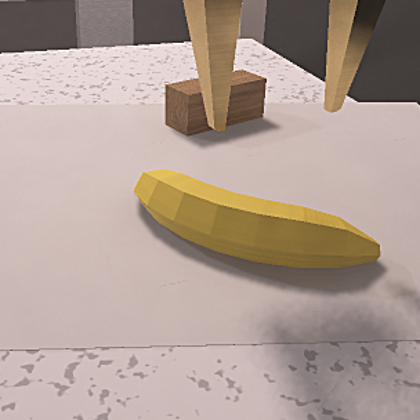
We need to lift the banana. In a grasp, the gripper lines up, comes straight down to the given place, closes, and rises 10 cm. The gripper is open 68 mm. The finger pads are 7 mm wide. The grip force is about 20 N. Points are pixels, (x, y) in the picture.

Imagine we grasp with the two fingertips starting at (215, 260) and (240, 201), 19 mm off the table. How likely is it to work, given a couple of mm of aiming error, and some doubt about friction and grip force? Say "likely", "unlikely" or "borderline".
borderline
